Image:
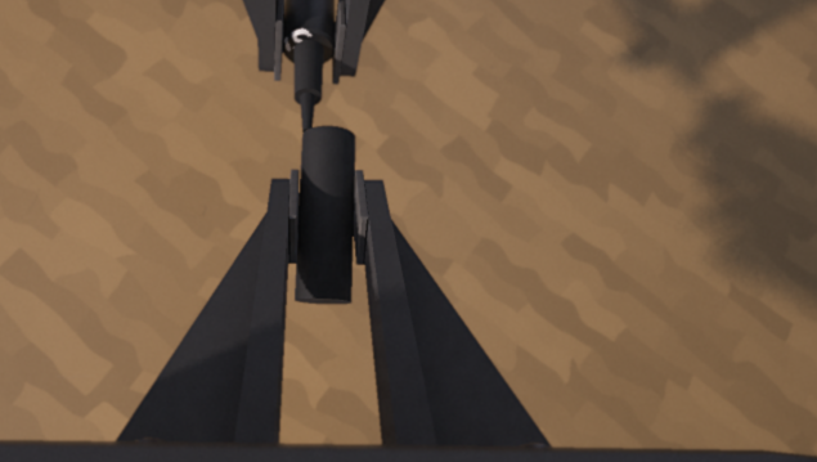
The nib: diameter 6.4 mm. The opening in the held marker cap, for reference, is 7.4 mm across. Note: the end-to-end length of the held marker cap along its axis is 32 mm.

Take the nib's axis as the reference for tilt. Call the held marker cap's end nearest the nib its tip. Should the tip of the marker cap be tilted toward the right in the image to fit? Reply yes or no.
no
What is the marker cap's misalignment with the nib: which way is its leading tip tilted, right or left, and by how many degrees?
Right, 2 degrees
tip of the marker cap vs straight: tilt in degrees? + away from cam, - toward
-14°
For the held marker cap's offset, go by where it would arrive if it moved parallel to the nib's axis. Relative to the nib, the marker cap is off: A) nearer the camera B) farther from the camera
A
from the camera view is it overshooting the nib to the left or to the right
to the right
